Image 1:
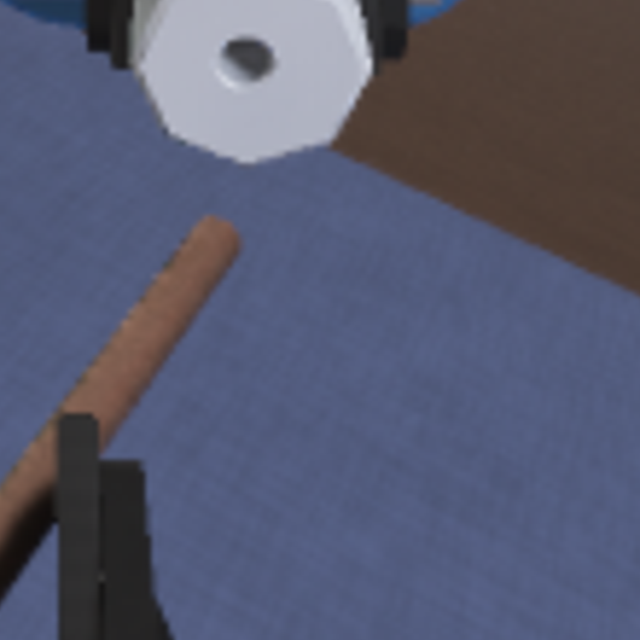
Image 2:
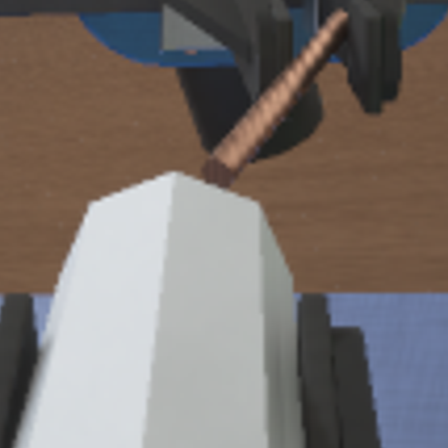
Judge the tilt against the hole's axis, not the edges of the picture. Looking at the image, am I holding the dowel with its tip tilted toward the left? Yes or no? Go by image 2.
Yes

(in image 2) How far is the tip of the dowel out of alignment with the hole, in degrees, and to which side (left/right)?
23 degrees, left

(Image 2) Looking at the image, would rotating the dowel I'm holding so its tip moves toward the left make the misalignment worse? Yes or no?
Yes

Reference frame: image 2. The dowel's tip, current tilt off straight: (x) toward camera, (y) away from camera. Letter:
y

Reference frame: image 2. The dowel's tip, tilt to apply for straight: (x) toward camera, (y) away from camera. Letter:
x

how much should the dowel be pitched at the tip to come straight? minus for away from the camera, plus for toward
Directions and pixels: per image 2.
+5°

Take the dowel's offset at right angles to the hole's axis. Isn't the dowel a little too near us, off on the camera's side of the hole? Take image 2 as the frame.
No

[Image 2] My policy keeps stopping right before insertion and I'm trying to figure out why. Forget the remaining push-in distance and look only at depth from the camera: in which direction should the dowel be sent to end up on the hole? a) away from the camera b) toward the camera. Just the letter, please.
b

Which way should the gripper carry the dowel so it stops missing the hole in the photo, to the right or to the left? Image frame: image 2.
It should carry it to the left.

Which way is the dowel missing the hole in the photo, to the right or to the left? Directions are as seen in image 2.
It's missing it to the right.
